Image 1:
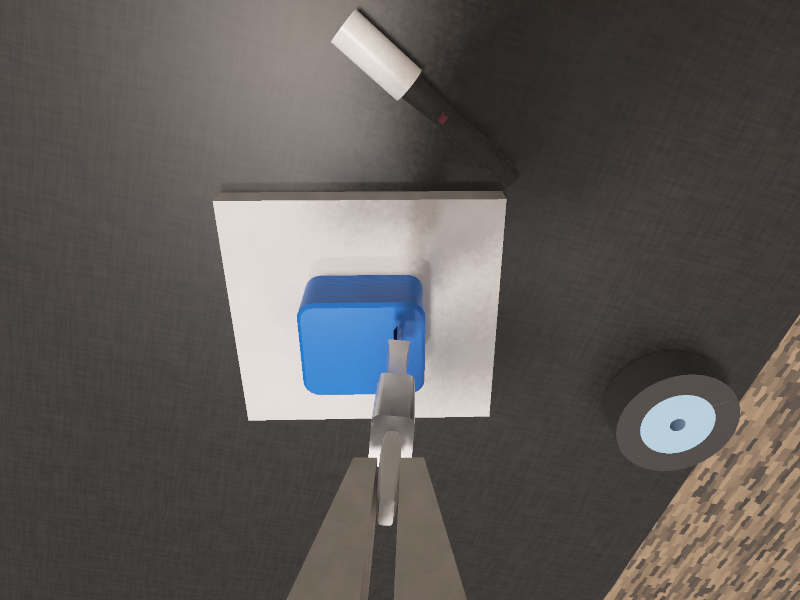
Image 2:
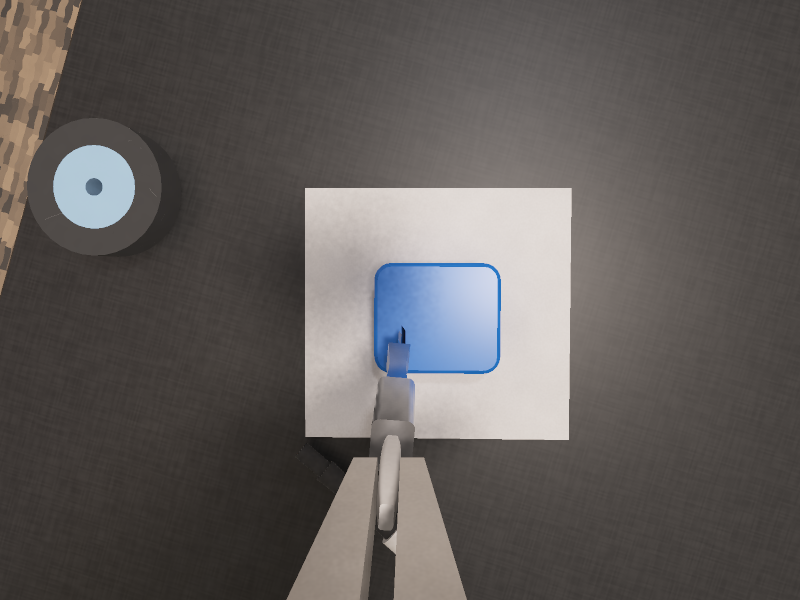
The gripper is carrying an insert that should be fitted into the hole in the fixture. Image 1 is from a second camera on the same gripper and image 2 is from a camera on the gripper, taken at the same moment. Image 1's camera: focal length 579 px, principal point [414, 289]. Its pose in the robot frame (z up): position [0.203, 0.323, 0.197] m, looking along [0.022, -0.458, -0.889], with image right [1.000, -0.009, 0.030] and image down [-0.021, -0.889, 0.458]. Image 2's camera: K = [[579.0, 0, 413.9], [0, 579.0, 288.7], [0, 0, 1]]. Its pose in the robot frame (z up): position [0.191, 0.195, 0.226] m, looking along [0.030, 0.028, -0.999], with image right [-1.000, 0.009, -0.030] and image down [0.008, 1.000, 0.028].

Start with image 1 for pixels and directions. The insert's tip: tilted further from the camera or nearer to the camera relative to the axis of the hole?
Further
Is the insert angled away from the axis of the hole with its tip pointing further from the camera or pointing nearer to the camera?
Further
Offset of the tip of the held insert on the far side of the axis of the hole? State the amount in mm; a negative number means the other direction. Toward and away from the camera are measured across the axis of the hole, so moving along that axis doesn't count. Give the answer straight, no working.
-1
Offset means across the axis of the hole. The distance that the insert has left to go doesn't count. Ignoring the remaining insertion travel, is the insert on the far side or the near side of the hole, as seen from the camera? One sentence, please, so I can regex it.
It is on the near side.
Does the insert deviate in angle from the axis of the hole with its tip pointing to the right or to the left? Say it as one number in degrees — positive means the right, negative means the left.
1.7
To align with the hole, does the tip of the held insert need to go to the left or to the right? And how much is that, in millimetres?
1 mm left
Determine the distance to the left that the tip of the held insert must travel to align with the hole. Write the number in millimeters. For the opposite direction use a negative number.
1
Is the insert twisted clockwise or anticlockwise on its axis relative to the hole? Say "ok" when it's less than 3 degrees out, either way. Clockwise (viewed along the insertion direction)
Clockwise
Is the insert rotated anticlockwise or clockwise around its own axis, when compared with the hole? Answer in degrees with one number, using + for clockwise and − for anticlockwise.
5.1
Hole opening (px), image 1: [395, 336]
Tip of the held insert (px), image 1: [399, 337]
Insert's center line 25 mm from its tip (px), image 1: [397, 364]
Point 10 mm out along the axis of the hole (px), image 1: [395, 352]
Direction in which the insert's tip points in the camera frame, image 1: [0.00, -0.25, 0.97]
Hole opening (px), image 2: [403, 337]
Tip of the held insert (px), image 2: [399, 340]
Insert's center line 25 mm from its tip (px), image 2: [397, 367]
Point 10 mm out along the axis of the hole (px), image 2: [402, 340]
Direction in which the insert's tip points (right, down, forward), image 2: [0.00, -0.25, 0.97]
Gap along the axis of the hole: 2 mm
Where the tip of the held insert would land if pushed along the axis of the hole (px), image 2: [399, 339]
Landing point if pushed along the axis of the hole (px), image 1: [399, 334]
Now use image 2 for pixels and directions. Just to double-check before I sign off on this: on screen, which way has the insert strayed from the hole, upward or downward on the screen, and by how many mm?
Downward, 1 mm
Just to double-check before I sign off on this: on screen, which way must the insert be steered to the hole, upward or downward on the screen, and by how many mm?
Upward, 1 mm
